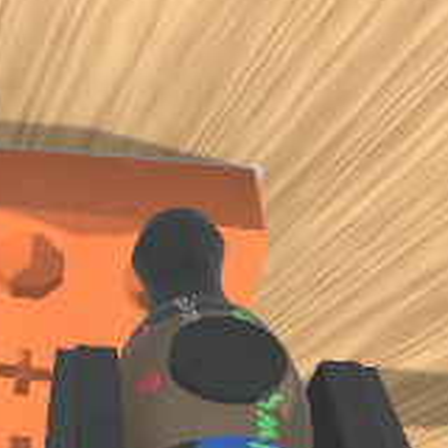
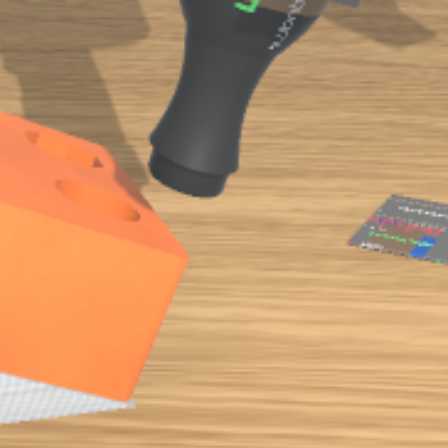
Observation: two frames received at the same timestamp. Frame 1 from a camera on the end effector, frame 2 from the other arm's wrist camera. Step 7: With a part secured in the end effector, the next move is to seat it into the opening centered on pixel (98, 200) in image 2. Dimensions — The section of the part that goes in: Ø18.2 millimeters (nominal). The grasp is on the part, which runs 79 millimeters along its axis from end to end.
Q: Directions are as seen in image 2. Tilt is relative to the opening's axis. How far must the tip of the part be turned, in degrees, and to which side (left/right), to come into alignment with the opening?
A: 4 degrees, left

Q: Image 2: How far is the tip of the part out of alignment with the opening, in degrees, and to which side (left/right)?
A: 4 degrees, right

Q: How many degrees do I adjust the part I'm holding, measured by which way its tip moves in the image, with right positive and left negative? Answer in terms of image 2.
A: -4°

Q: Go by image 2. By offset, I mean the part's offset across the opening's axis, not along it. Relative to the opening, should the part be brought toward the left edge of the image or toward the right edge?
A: It should be brought toward the left edge.

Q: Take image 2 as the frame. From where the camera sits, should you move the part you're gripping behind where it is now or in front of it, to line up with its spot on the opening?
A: In front

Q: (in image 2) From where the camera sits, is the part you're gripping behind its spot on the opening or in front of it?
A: Behind

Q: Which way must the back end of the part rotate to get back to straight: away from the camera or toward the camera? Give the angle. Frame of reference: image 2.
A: Away from the camera, 9°
